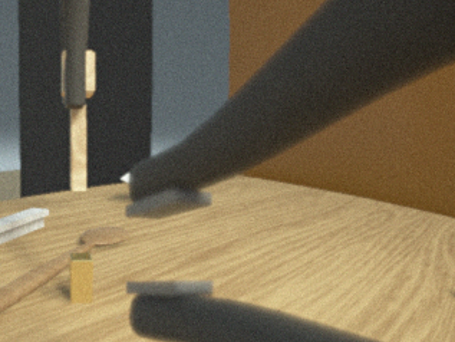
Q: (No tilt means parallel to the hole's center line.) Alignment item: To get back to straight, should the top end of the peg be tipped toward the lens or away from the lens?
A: The top end should be tipped 7° toward the lens.

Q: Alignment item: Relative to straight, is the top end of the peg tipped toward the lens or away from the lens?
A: The top end is tipped 7° away from the lens.

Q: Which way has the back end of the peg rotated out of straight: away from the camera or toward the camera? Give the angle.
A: Away from the camera, 7°

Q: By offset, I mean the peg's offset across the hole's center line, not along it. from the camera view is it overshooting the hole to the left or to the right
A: to the left

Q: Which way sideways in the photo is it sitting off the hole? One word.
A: left

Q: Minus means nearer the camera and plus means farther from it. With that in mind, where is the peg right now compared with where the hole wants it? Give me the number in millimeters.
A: -12.9 mm
